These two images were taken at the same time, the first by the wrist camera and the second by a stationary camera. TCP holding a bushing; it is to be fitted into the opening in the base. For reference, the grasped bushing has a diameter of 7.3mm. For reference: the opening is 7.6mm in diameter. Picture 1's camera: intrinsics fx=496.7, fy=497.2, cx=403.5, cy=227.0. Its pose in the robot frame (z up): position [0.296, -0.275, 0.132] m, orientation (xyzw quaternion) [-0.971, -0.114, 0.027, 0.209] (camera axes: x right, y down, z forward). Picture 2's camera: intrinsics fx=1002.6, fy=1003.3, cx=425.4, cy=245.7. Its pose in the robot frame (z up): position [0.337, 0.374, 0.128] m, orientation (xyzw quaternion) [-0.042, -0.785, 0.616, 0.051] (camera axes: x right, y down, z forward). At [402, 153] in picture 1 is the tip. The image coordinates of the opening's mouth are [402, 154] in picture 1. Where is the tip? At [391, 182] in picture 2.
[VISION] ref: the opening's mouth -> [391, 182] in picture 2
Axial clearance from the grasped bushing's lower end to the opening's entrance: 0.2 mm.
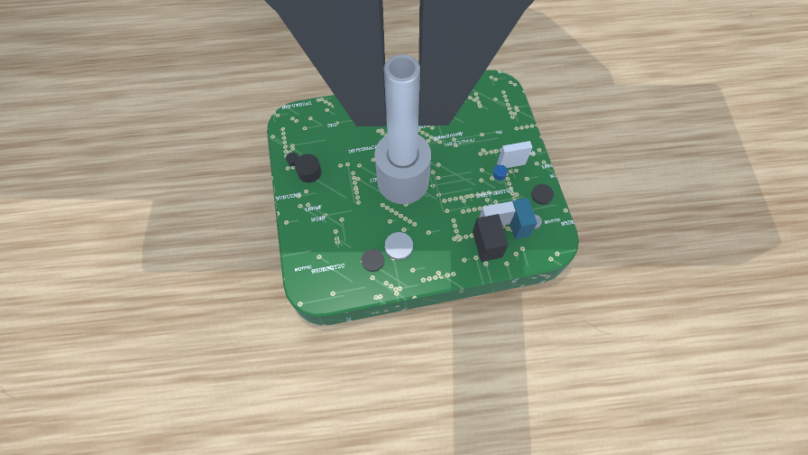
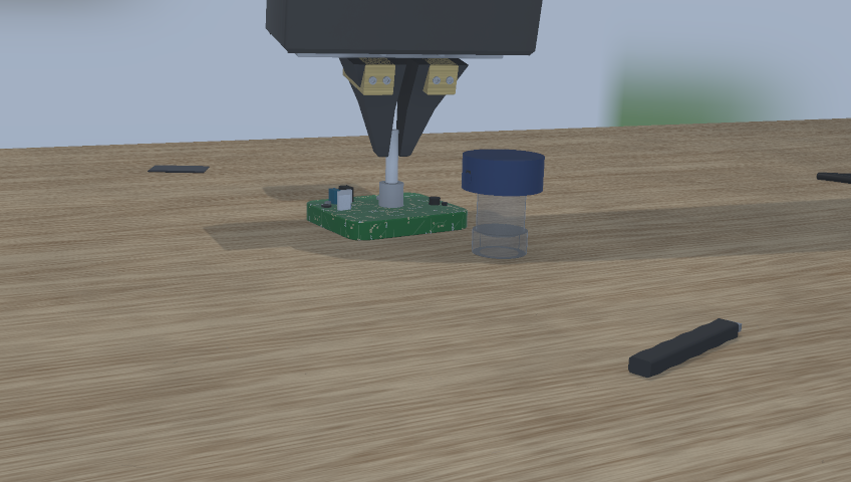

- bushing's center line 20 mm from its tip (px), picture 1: [402, 103]
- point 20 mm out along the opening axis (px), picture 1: [402, 104]
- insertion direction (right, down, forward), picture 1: [0.00, 0.41, 0.91]
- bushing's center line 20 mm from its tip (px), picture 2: [392, 148]
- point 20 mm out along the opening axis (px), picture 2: [392, 148]
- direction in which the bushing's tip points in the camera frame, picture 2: [-0.03, 0.97, 0.23]
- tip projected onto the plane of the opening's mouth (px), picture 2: [391, 182]
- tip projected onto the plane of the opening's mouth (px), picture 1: [402, 153]
